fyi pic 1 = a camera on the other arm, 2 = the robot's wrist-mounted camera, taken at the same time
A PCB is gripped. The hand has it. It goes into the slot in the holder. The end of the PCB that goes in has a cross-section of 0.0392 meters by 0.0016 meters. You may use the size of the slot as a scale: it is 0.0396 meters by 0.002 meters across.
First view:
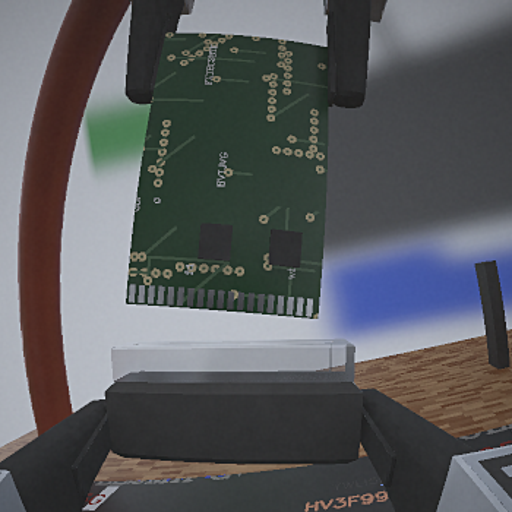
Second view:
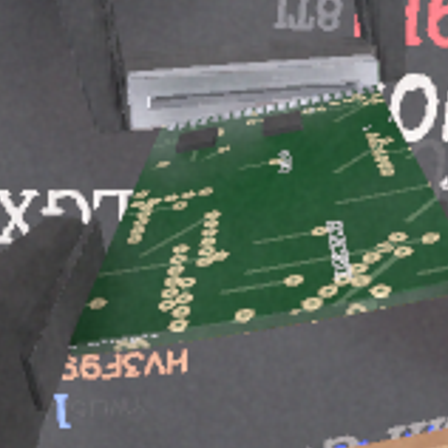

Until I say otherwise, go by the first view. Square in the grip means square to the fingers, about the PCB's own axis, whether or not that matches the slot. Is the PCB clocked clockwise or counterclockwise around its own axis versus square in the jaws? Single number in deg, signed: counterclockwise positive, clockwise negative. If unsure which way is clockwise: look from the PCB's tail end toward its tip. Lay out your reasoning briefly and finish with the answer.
Across its tip, its midline runs from (127, 304) to (316, 319)
Square in the fingers, that would run from (131, 304) to (319, 319)
So it's rolled about 8° counterclockwise
So: 8

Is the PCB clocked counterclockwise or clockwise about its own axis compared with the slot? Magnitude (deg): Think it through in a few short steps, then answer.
Across its tip, its midline runs from (127, 304) to (316, 319)
Matched to the slot, that would run from (131, 304) to (319, 319)
So it's rolled about 8° counterclockwise
So: counterclockwise, 8°

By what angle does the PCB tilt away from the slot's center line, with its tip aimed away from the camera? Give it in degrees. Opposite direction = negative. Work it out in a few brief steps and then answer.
If it were straight, the PCB would be seen about 88° from end-on
It's seen about 90° from end-on
Its tail end leans 90 - 88 = 2° away from the camera, so its tip points toward the camera
So: -2

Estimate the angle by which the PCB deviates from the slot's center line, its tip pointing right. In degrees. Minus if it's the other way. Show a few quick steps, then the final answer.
Tip at (221, 310)
50 mm back along its center line: (241, 91)
If it were straight, that would be at (216, 87)
The difference has a component of 25.0 px right
At about 4.54 px/mm, that's 25.0 / 4.54 = 5.5 mm
Its tail end leans asin(5.5 / 50) = 6° that way, so its tip points left
So: -6

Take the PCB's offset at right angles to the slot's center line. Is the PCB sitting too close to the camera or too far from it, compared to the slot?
Too far

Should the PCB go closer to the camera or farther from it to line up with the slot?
Closer
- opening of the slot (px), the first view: (230, 342)
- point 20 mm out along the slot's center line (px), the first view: (228, 241)
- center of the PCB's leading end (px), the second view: (269, 109)
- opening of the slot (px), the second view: (255, 95)
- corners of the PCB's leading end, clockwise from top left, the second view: (163, 125), (375, 84), (376, 93), (165, 133)
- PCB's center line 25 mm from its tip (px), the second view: (268, 158)
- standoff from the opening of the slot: 6.3 mm
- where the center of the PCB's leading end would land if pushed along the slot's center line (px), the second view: (265, 101)
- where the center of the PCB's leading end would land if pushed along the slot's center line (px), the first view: (222, 342)

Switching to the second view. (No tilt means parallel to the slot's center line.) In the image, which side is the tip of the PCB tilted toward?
Right
